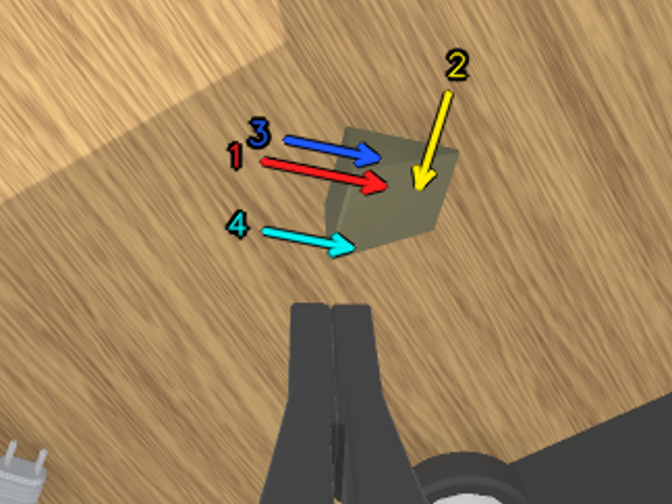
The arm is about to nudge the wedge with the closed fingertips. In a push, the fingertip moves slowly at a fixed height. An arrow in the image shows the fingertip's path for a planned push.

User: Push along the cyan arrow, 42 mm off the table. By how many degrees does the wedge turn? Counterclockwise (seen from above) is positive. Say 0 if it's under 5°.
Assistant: 24
